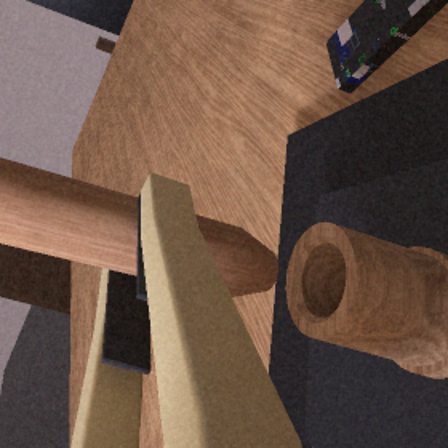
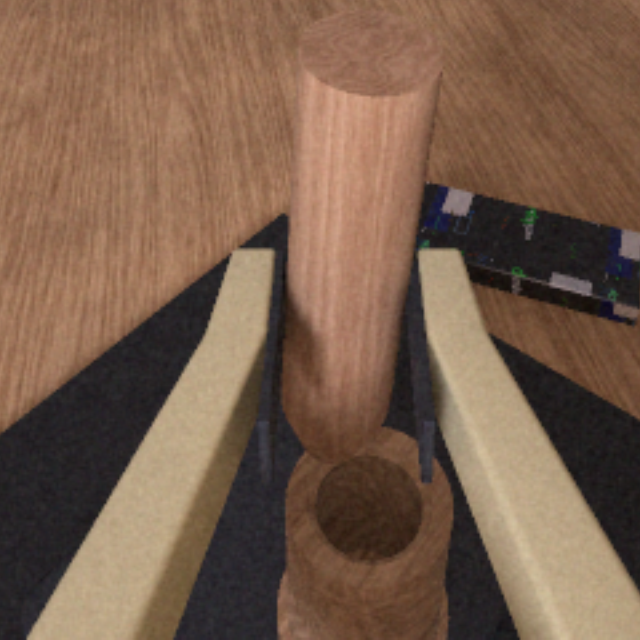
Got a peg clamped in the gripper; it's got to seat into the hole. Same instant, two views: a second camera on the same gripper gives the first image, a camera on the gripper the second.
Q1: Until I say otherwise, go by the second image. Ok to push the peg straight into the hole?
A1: Not yet. Tilt the peg's back end 3° left and 5° farther from the camera, pivoting on its tip. Move the peg 8.0 mm right and 5.3 mm closer to the camera. Then guide it straight in.
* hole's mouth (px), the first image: (318, 277)
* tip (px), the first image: (265, 270)
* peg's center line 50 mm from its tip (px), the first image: (118, 230)
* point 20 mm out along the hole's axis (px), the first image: (259, 260)
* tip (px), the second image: (331, 432)
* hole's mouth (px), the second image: (369, 499)
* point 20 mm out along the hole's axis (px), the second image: (373, 432)
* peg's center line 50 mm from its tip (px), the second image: (349, 256)
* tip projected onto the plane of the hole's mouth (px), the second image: (330, 471)
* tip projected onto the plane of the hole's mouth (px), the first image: (298, 280)
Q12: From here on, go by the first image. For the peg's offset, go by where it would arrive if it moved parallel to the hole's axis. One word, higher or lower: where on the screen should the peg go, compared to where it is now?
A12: higher
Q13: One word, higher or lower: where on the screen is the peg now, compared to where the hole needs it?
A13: lower
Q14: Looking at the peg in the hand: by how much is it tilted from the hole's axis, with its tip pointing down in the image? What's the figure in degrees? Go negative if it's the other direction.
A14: -1
